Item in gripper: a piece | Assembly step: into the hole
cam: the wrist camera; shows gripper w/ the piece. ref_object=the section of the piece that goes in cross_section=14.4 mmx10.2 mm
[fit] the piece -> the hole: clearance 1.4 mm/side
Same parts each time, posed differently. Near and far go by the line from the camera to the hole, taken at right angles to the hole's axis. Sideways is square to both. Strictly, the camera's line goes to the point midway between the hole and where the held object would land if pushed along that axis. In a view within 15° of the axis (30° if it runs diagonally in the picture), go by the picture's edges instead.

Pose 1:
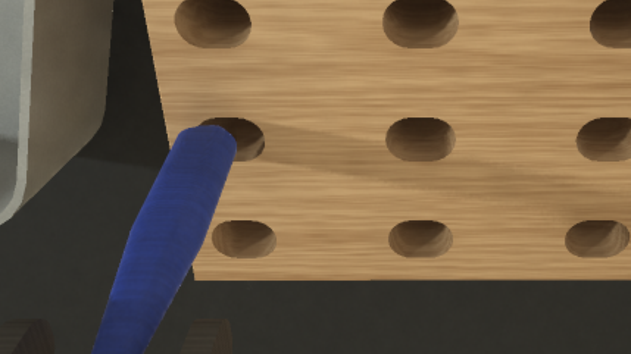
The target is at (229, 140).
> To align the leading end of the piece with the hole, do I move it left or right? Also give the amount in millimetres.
4.6 mm right

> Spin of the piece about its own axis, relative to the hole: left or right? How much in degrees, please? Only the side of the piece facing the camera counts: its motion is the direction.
0°
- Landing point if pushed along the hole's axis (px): (212, 132)

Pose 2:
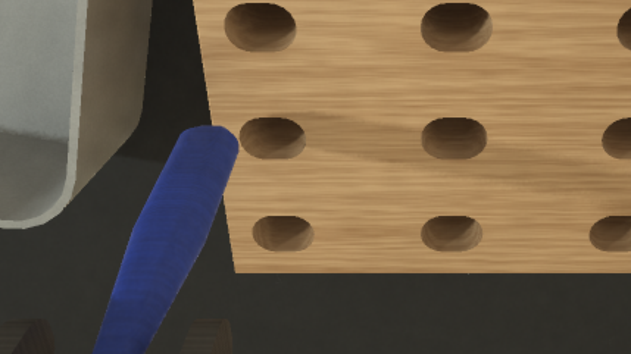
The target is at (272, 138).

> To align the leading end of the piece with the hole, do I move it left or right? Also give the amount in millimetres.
13.9 mm right

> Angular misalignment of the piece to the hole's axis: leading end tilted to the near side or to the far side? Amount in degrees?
0°

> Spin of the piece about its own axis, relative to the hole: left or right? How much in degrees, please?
0°
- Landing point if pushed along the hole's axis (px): (222, 114)

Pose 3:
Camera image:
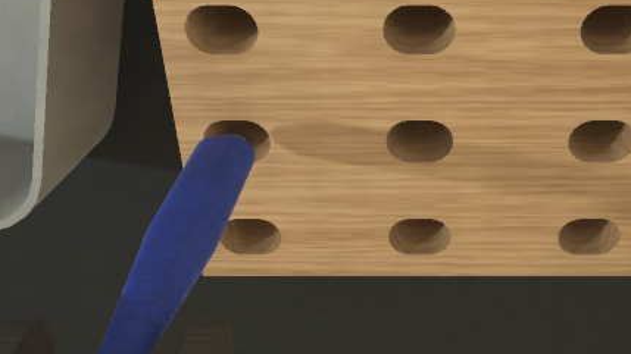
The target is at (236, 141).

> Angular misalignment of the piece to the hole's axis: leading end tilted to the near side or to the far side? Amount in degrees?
1° to the far side

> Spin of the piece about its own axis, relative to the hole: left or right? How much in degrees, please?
4° left
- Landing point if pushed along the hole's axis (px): (237, 126)

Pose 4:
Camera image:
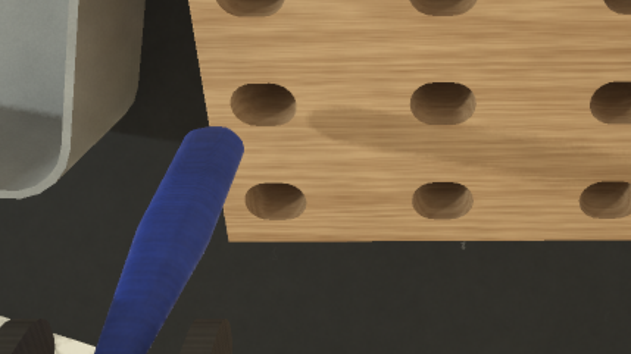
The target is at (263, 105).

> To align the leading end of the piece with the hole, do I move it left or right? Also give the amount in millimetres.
7.4 mm right

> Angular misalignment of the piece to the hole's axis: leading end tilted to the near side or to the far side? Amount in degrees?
0°

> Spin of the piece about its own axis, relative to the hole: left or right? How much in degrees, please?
1° right
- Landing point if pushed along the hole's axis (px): (232, 103)

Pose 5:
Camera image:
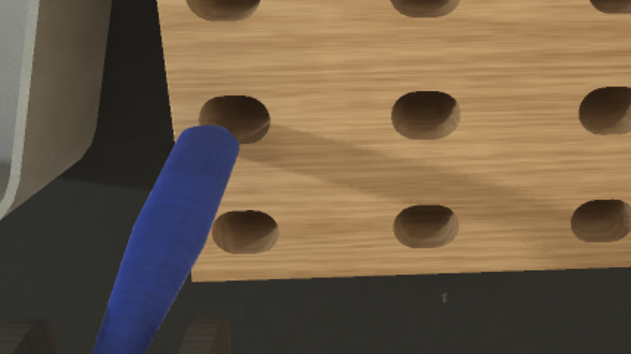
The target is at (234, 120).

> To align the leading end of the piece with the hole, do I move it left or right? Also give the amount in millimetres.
3.1 mm right

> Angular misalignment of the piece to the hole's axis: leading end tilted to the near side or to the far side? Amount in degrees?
9° to the near side

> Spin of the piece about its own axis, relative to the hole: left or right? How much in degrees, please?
7° right
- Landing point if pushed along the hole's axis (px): (215, 131)

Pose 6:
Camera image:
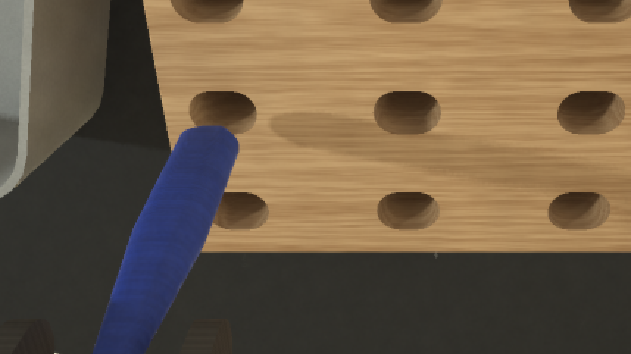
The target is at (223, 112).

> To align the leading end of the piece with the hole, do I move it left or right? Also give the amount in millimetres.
0.0 mm

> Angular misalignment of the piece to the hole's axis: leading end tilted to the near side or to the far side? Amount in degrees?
0°

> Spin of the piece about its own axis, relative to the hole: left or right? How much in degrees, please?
0°
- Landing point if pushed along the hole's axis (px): (223, 112)

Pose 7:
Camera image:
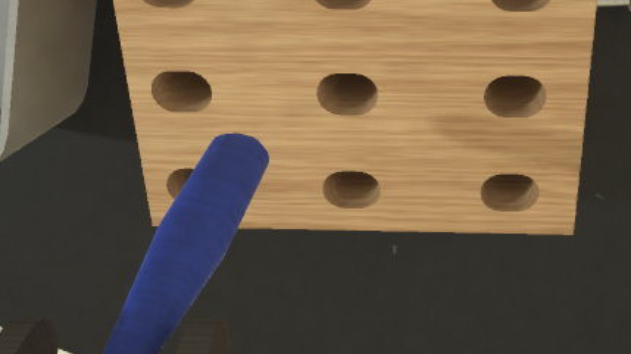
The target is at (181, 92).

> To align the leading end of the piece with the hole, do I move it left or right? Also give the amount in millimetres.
20.7 mm left

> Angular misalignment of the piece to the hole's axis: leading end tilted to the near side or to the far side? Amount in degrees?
3° to the near side

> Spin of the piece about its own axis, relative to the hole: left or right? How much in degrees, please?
15° right
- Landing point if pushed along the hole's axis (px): (271, 89)

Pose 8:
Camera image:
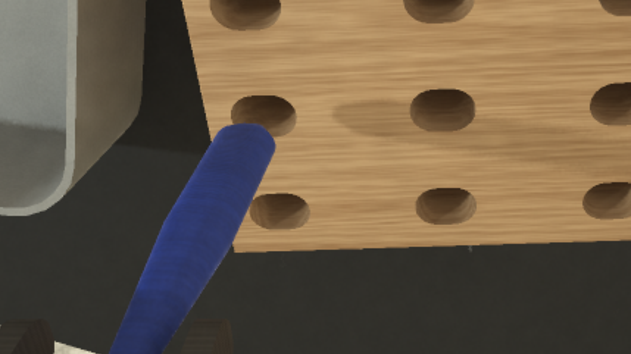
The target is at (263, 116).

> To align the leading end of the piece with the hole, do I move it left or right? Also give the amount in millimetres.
1.6 mm right

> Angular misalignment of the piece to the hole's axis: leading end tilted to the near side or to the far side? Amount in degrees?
3° to the near side

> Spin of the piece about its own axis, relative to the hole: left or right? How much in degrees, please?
1° right
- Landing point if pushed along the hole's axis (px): (262, 101)
